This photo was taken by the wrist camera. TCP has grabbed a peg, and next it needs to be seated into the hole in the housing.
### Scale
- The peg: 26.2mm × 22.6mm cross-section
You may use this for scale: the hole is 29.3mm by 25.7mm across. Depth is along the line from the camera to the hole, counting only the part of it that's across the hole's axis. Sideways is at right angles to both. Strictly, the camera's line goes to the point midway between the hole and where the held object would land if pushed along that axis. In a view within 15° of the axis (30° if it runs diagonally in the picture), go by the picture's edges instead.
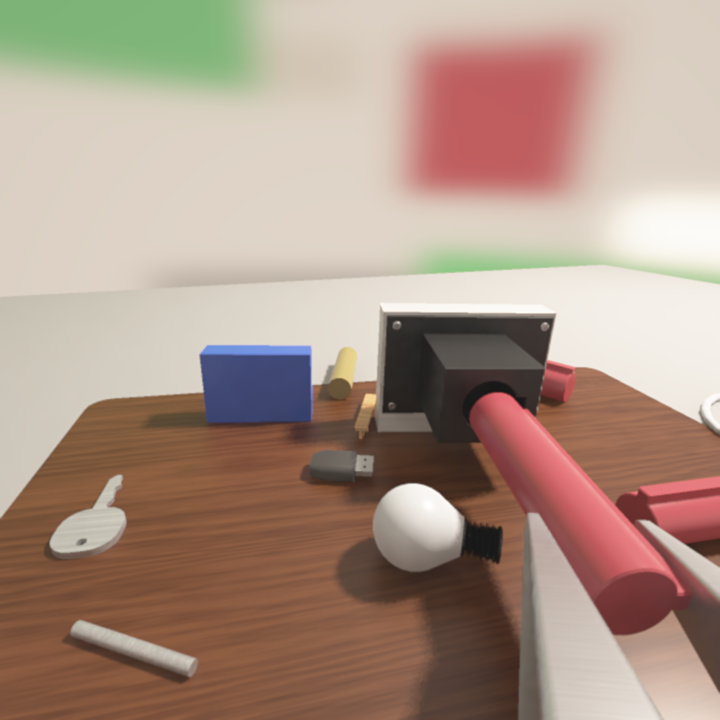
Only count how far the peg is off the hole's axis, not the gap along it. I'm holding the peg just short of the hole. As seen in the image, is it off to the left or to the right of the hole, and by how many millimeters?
To the left, 0.8 mm
